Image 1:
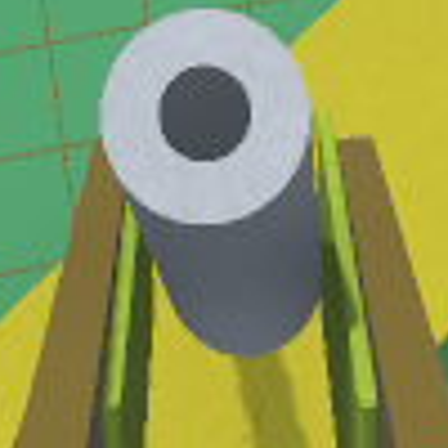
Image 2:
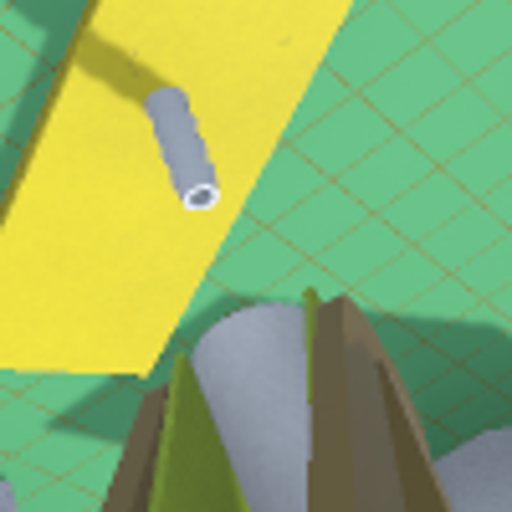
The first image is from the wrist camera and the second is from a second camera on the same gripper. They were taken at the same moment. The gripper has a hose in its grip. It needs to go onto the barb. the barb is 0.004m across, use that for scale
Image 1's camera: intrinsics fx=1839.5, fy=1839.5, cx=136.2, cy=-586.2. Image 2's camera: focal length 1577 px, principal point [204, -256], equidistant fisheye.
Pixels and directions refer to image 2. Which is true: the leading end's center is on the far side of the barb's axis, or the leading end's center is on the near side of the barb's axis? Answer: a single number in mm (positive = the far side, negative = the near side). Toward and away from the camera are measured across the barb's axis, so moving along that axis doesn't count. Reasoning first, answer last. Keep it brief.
Leading end at [252, 343], barb at [201, 198]
Gap along the axis ≈ 17.3 mm
Pushed straight on, it lands at [194, 187]
Its miss has a component of 12.6 px to the near side
Scale that way ≈ 7.58 px/mm
Offset = 12.6 / 7.58 = 1.7 mm
So: -1.7
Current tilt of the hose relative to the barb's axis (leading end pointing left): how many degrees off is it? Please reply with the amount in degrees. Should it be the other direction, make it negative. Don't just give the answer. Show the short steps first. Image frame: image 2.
Leading end at [252, 343]
10 mm back along its center line: [296, 442]
If it were straight, that would be at [291, 445]
The difference has a component of 5.3 px right
At about 13.69 px/mm, that's 5.3 / 13.69 = 0.4 mm
Its rear end leans asin(0.4 / 10) = 2° that way, so its leading end points left
So: +2
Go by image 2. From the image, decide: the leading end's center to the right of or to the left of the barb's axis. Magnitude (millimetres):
left, 0.3 mm
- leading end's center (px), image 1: [244, 269]
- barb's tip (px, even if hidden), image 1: [248, 296]
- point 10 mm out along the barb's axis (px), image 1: [246, 265]
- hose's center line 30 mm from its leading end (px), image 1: [211, 141]
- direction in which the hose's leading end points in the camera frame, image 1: [0.10, 0.59, 0.80]
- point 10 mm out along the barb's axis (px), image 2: [234, 284]
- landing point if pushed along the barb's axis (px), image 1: [247, 322]
